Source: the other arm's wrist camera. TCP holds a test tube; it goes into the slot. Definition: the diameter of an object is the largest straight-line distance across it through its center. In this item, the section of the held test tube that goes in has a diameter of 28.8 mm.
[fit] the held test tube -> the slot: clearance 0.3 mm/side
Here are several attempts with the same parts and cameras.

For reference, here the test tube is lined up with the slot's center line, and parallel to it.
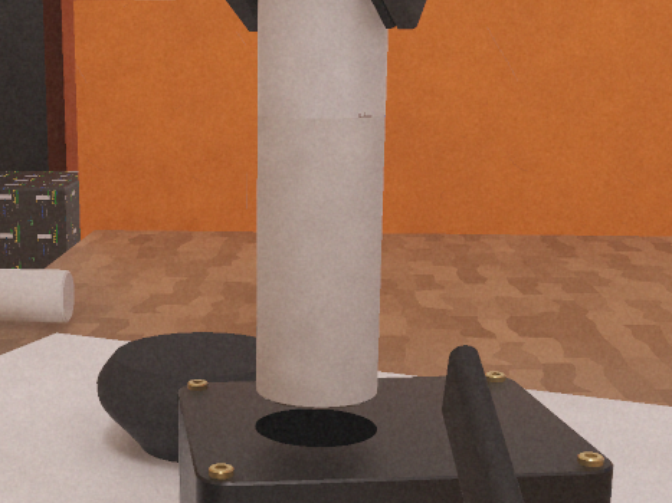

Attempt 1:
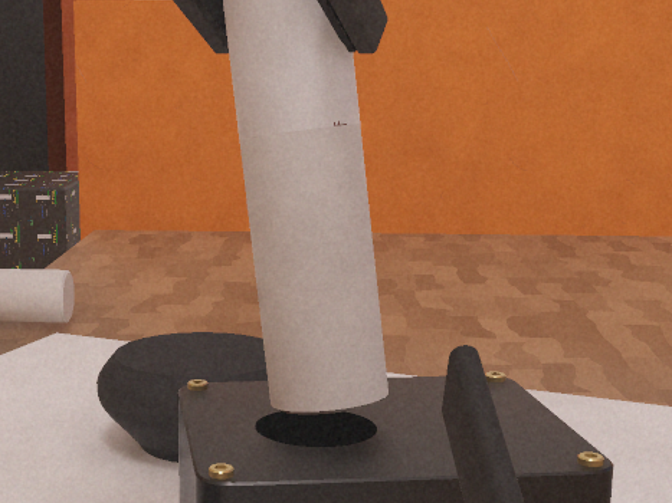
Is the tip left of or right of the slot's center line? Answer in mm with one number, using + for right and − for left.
3.3
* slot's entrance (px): (315, 426)
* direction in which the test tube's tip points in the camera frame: [0.12, 0.98, 0.12]

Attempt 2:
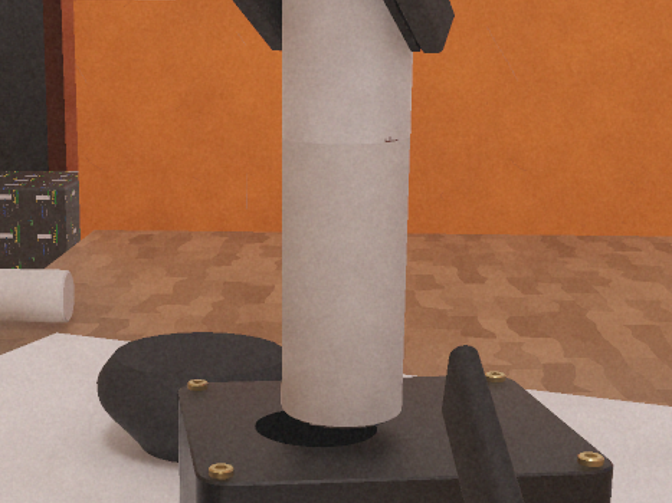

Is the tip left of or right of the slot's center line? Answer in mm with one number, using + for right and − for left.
6.0
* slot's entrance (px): (315, 426)
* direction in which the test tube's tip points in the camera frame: [0.02, 0.96, 0.28]

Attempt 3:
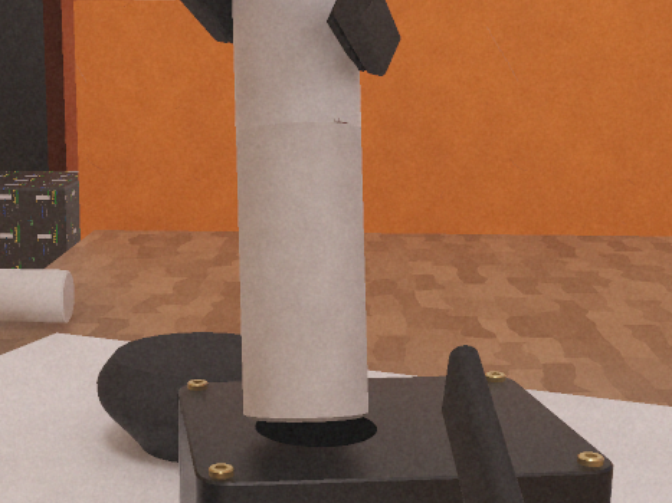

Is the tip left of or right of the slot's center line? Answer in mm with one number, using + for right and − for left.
-2.4
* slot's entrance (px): (315, 426)
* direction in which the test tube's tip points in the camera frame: [0.03, 1.00, 0.00]

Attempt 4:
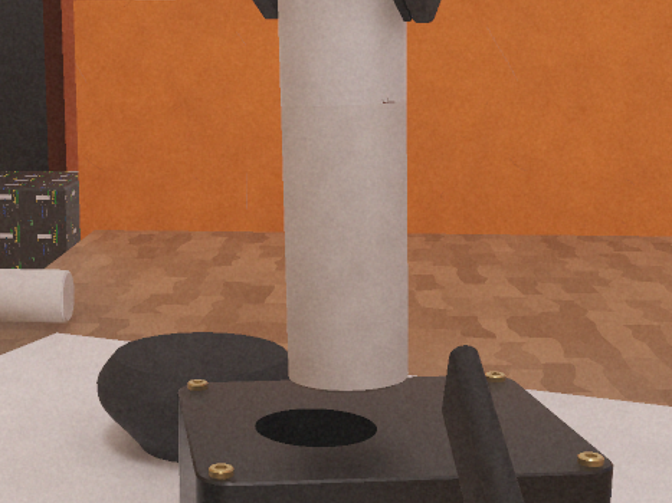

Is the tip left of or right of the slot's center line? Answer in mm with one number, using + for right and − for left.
7.6
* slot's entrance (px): (315, 426)
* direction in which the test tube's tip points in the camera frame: [0.05, 0.98, 0.21]

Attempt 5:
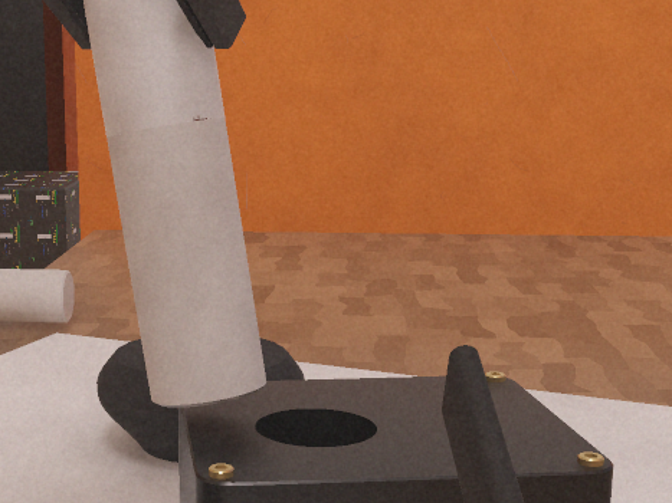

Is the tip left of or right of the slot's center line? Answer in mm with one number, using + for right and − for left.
-25.8
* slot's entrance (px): (315, 426)
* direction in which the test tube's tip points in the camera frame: [0.16, 0.98, 0.13]

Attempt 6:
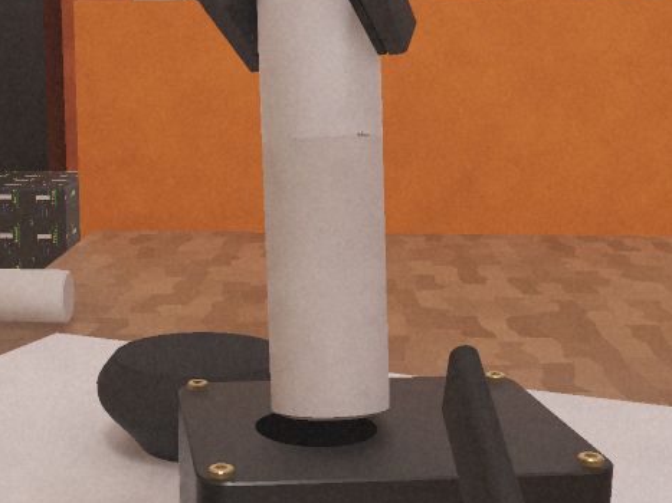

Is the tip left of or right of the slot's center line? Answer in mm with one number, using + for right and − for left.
3.4
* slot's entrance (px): (315, 426)
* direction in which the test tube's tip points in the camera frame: [0.04, 1.00, 0.09]

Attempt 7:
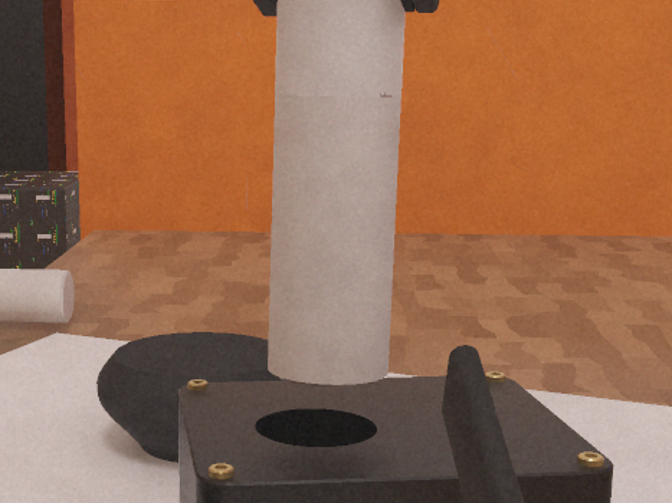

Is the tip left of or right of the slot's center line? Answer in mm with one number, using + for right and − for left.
2.5
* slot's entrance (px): (315, 426)
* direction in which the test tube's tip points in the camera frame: [-0.01, 0.98, 0.20]
